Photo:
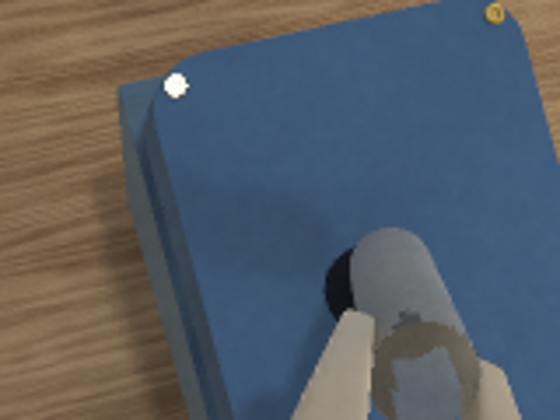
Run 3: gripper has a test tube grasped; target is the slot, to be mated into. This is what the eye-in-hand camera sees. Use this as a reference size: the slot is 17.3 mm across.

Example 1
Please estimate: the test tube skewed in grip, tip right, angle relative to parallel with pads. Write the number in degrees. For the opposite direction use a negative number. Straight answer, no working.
0
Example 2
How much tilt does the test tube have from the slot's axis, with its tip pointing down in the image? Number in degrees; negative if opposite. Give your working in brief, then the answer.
Tip at (390, 266)
50 mm back along its center line: (410, 331)
If it were straight, that would be at (459, 261)
The difference has a component of 70.1 px down in the image
At about 6.27 px/mm, that's 70.1 / 6.27 = 11.2 mm
Its tail end leans asin(11.2 / 50) = 13° that way, so its tip points up in the image
=> -13
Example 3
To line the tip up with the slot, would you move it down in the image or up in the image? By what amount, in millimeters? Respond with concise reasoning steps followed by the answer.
Tip at (390, 266), slot at (367, 288)
Gap along the axis ≈ 12.0 mm
Pushed straight in, it lands at (377, 267)
Its miss has a component of 21.3 px up in the image
Scale that way ≈ 4.93 px/mm
Offset = 21.3 / 4.93 = 4.3 mm
=> 4.3 mm down
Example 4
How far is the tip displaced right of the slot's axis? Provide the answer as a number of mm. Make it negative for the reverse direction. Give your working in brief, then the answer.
Tip at (390, 266), slot at (367, 288)
Gap along the axis ≈ 12.0 mm
Pushed straight in, it lands at (377, 267)
Its miss has a component of 9.4 px right
Scale that way ≈ 4.85 px/mm
Offset = 9.4 / 4.85 = 1.9 mm
=> 1.9
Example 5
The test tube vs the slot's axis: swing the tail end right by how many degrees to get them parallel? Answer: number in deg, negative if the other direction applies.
9
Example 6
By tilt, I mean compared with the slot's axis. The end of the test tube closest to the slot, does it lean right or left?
It leans right.
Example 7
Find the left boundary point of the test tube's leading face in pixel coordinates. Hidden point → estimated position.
(353, 265)
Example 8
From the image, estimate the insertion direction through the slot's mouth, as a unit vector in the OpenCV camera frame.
[-0.35, 0.11, 0.93]
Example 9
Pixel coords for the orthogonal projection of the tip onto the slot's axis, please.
(380, 288)
